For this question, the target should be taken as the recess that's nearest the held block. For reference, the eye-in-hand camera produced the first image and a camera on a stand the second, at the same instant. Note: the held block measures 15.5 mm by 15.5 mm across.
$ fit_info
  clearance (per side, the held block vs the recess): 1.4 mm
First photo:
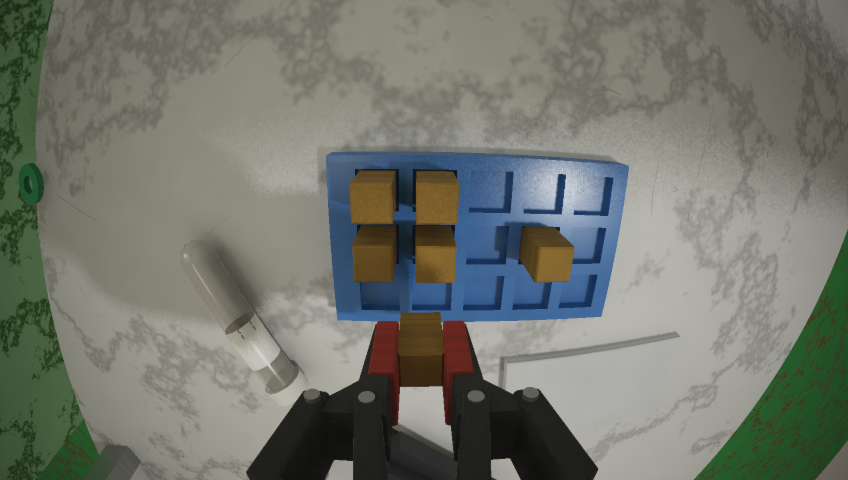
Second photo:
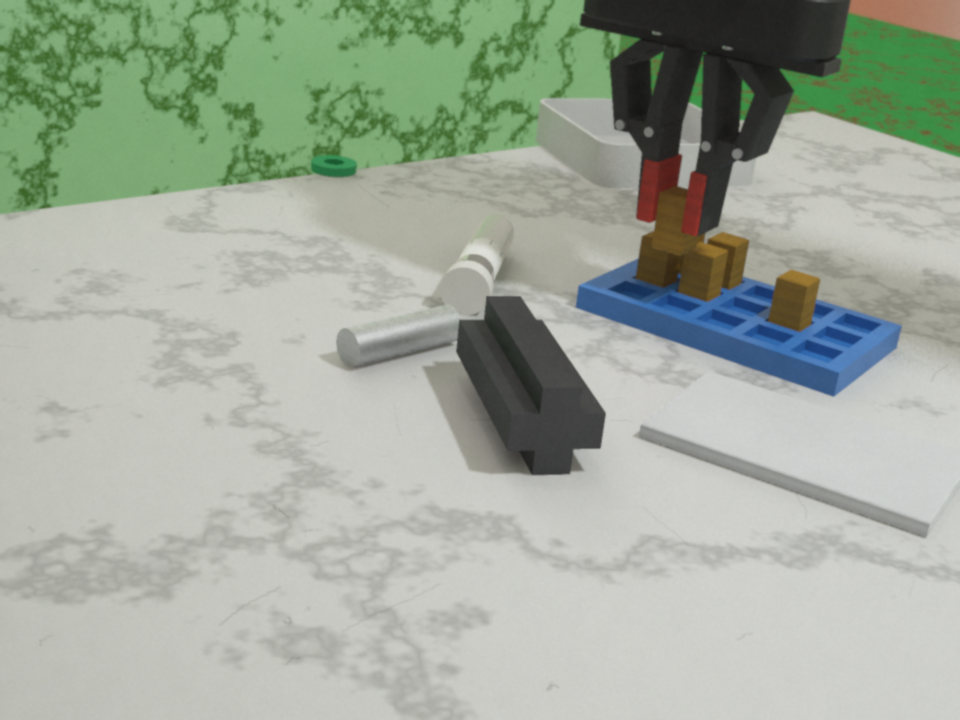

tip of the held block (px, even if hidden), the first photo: (420, 327)
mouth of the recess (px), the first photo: (431, 293)
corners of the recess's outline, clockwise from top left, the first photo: (412, 275), (452, 275), (450, 310), (412, 310)
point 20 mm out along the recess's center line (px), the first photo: (433, 316)
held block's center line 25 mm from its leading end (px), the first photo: (421, 366)
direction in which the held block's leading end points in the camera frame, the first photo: [-0.02, -0.34, 0.94]
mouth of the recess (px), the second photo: (676, 304)
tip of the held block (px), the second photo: (673, 248)
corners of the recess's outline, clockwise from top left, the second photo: (650, 303), (668, 294), (701, 305), (684, 315)
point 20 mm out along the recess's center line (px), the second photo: (682, 265)
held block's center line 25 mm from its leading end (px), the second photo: (681, 197)
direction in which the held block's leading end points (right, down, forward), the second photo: [-0.09, 0.91, 0.40]
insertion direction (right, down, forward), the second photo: [-0.10, 0.91, 0.41]
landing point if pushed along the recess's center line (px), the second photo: (664, 301)
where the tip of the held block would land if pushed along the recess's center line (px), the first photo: (420, 295)

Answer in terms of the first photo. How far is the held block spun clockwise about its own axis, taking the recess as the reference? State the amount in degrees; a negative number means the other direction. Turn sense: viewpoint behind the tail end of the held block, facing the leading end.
-1

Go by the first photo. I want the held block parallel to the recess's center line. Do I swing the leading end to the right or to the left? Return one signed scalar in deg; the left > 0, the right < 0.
0

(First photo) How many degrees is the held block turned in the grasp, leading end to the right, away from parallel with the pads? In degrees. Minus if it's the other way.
0

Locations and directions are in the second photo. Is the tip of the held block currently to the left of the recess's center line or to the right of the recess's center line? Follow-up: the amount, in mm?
left, 5 mm

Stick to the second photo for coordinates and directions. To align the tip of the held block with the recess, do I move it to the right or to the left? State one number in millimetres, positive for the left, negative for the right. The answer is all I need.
-5
